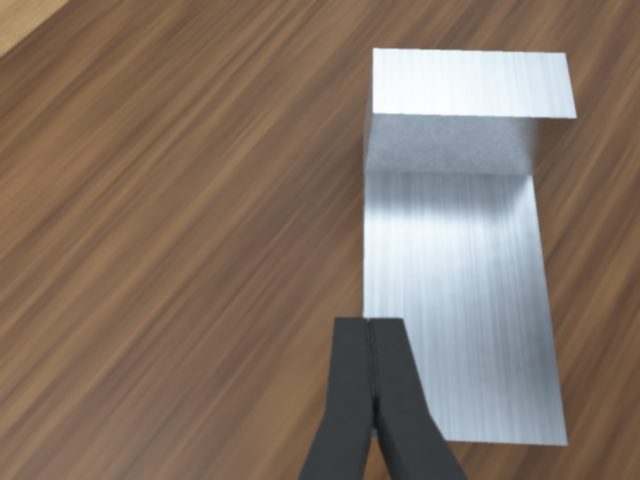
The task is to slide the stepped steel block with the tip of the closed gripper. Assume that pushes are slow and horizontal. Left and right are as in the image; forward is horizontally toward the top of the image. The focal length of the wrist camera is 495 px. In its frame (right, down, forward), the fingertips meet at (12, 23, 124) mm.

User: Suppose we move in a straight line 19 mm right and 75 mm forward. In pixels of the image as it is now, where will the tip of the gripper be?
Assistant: (420, 88)

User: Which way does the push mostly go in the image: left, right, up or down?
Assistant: up

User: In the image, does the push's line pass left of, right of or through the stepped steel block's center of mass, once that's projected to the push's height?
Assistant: Left of it

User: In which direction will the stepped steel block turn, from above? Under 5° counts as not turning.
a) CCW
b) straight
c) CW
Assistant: c
